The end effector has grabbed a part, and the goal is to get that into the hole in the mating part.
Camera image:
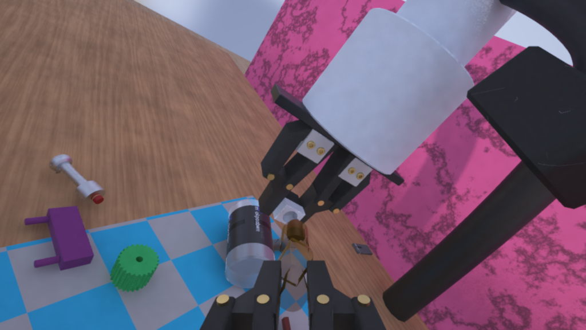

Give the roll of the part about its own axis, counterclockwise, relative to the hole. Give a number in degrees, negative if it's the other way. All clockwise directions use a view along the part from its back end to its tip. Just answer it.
+8
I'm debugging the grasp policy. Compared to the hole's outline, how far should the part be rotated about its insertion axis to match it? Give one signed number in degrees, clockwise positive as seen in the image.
8°
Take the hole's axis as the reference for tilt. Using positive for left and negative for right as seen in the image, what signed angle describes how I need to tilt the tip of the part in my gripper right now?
9°
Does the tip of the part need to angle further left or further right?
Further left
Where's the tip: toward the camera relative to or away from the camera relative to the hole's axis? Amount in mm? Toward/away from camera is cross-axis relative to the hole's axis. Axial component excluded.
1.2 mm toward
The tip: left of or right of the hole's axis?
Right
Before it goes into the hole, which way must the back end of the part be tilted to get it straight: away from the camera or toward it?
The back end must be tilted 18° away from the camera.
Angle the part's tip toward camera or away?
toward
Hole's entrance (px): (290, 217)
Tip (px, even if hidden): (294, 226)
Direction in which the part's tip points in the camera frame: [0.02, -0.26, 0.97]
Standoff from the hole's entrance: 10.9 mm
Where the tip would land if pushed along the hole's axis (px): (291, 215)
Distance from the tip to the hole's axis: 1.8 mm
